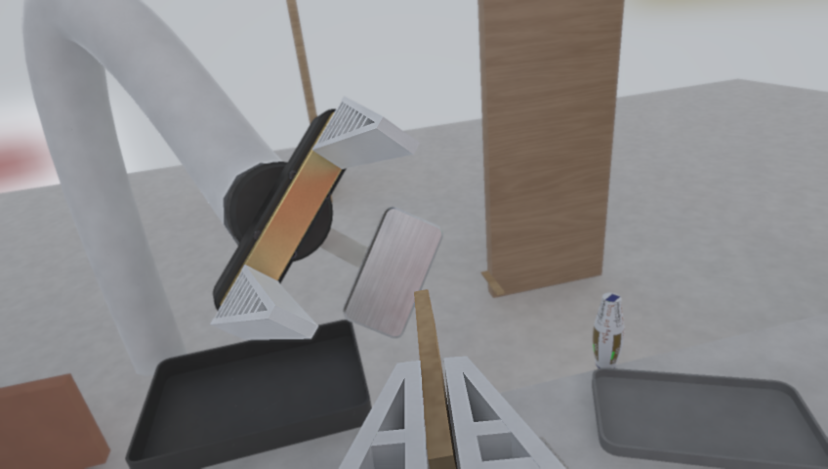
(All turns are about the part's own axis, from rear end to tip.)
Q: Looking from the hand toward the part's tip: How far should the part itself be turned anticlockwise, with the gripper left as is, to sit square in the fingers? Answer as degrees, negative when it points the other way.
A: -5
